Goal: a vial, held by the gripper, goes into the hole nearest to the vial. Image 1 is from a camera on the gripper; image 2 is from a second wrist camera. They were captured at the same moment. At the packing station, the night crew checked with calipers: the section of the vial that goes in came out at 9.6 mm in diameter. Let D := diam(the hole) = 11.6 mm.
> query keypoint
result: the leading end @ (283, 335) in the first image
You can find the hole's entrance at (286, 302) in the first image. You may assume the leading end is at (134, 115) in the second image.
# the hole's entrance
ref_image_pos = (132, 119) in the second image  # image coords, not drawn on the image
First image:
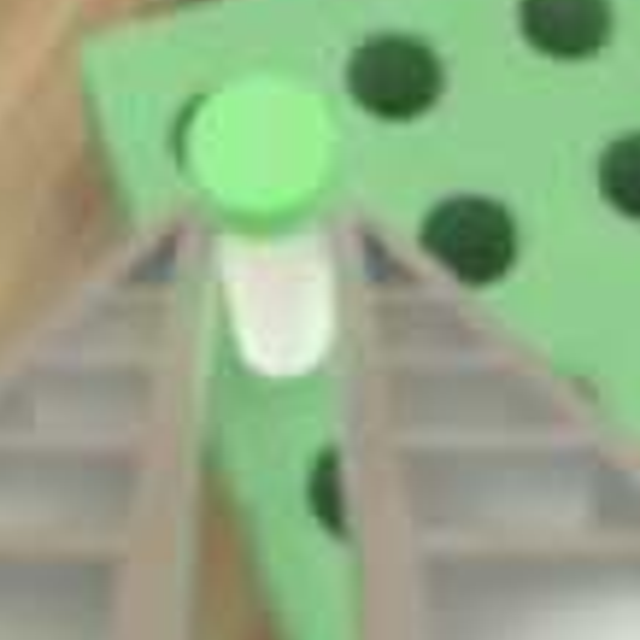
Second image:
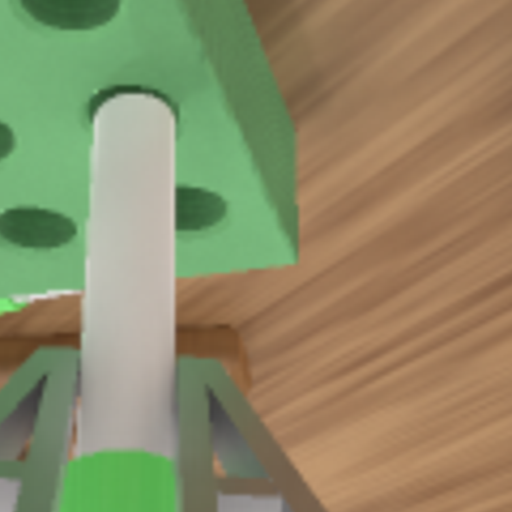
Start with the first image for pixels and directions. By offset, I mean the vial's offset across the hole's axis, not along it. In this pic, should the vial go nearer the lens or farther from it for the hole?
Farther
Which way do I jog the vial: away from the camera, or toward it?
away
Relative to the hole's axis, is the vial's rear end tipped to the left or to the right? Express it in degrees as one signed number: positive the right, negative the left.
-2.6
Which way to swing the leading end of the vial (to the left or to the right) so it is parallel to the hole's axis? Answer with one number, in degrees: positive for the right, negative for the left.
-2.6
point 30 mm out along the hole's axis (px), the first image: (289, 195)
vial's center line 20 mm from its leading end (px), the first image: (275, 270)
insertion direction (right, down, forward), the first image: [0.00, 0.40, 0.92]
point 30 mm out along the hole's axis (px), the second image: (112, 345)
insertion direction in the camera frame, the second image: [0.04, -0.72, 0.69]
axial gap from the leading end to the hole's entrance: 3.1 mm
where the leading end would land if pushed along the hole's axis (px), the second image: (136, 95)
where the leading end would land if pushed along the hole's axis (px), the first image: (283, 344)
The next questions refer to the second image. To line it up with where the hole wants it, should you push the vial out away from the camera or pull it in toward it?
Push out
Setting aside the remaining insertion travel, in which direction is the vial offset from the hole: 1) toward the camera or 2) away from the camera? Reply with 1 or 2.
1
